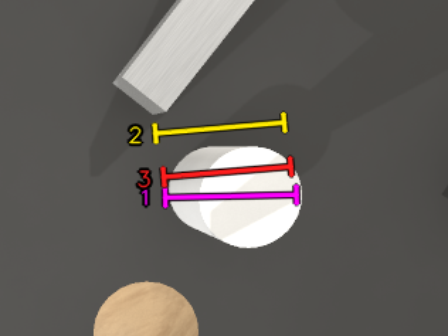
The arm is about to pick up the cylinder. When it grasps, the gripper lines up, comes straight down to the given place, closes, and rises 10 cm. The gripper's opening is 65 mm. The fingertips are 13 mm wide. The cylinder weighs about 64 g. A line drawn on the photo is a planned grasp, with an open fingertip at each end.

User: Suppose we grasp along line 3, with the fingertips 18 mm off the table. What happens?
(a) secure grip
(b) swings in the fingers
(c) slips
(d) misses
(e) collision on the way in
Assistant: a
